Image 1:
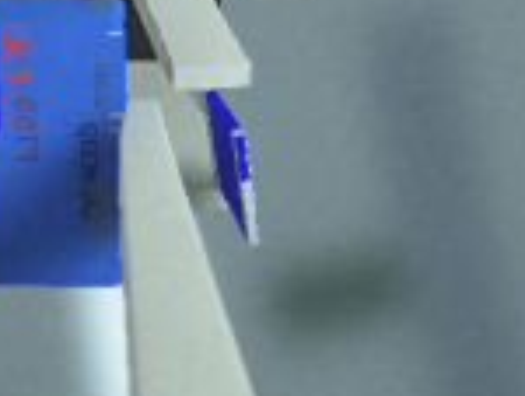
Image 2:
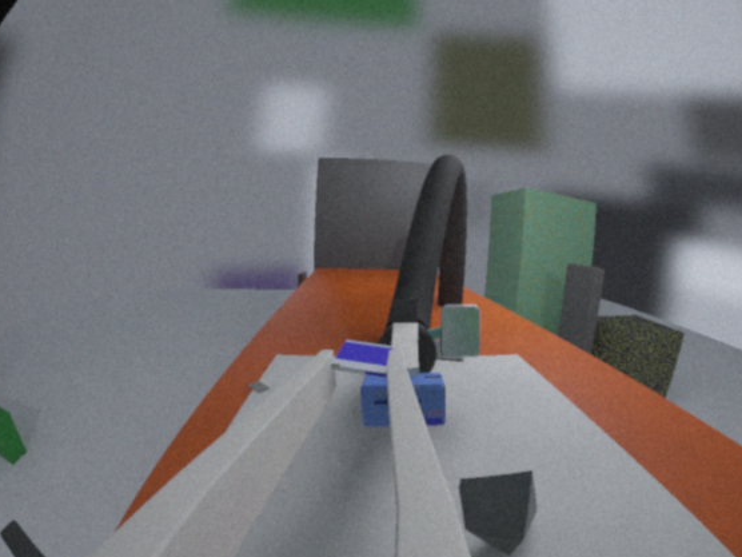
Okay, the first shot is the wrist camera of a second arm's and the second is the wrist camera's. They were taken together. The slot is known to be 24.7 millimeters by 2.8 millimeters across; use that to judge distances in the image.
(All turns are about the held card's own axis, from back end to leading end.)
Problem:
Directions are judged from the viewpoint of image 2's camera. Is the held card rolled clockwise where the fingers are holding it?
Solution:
yes
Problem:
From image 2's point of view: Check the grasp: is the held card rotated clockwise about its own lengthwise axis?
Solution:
yes
